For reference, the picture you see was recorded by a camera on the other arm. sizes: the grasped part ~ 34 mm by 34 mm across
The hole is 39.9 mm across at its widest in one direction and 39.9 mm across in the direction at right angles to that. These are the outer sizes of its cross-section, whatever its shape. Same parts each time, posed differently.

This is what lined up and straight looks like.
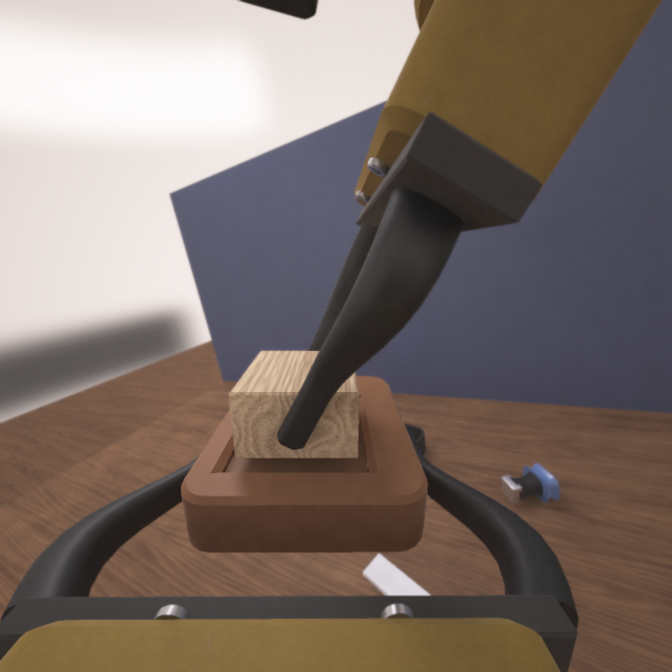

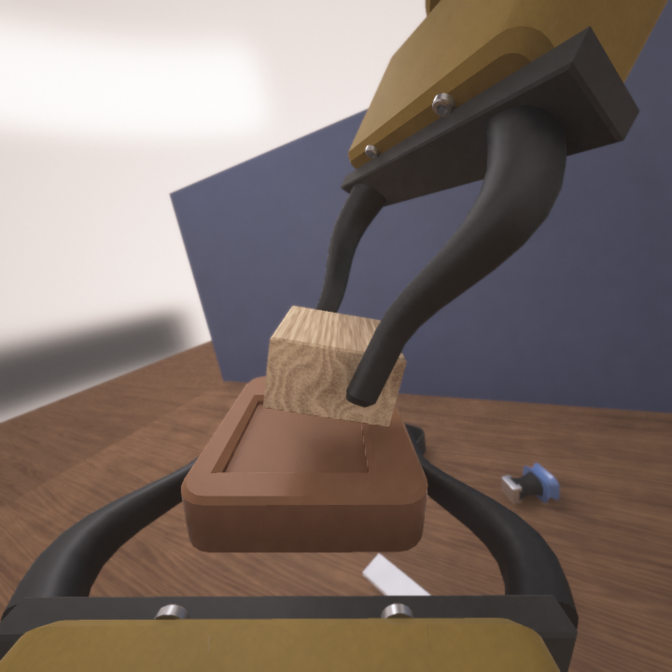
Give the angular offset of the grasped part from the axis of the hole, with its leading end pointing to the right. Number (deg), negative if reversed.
-9
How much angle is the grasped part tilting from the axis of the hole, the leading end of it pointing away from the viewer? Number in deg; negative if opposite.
4
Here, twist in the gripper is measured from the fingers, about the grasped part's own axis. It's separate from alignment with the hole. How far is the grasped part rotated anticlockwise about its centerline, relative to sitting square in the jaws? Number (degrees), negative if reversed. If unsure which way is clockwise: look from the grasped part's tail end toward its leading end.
-21
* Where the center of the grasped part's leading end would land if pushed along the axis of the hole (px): [328, 425]
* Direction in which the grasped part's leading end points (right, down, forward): [-0.17, 0.93, 0.33]

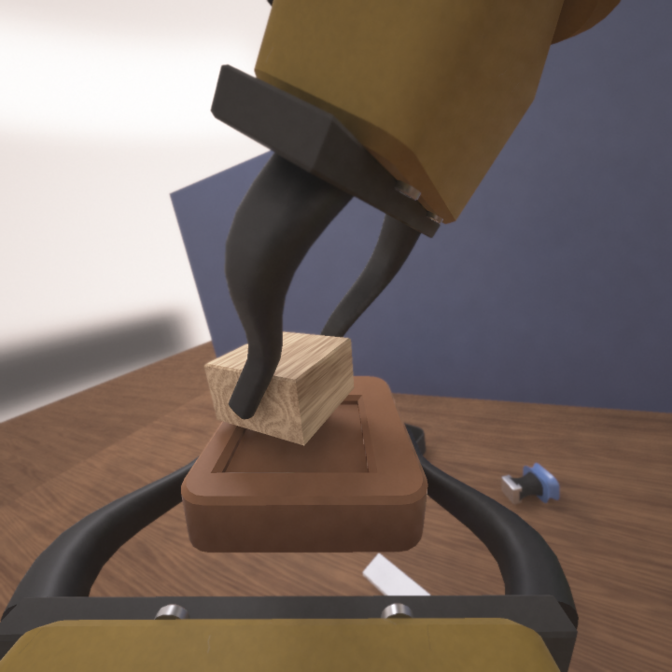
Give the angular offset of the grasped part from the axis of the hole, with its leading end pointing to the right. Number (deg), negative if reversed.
5
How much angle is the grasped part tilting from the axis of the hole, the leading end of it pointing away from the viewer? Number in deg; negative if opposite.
2
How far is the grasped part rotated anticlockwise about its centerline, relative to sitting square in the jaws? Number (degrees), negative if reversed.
-1
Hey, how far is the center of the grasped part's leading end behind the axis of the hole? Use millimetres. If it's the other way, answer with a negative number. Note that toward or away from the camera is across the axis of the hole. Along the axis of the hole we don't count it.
6.6
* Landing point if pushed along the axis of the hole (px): [290, 415]
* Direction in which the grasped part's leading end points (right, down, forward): [0.07, 0.94, 0.32]

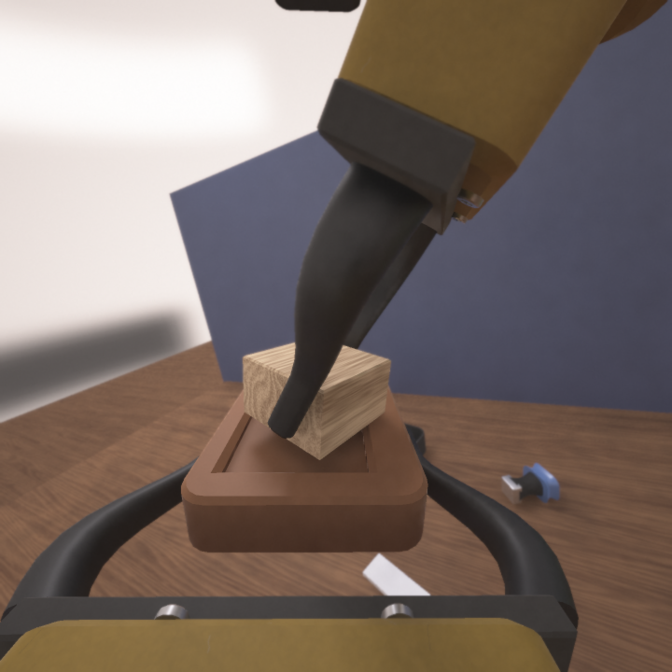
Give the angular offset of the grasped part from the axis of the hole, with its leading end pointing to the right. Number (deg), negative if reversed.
-4
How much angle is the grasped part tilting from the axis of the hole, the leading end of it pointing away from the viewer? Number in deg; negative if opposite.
0
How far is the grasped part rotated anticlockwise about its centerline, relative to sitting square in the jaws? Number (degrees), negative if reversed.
-20
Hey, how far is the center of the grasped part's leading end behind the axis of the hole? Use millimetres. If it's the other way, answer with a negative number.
2.8
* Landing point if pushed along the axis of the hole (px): [316, 420]
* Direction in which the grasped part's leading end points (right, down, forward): [-0.07, 0.96, 0.28]

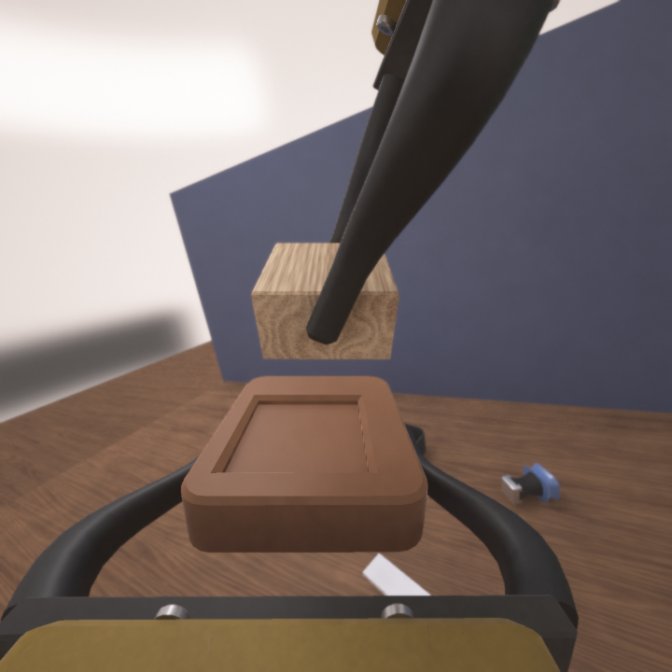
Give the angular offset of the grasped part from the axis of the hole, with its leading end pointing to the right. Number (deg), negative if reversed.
2
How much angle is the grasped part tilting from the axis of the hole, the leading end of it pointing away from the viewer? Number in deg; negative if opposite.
20
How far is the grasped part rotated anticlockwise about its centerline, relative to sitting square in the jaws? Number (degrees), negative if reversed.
0
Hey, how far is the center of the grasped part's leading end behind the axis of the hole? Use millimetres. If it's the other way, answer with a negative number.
3.2
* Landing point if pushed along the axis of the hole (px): [328, 419]
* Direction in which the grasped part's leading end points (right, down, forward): [0.00, 0.81, 0.59]
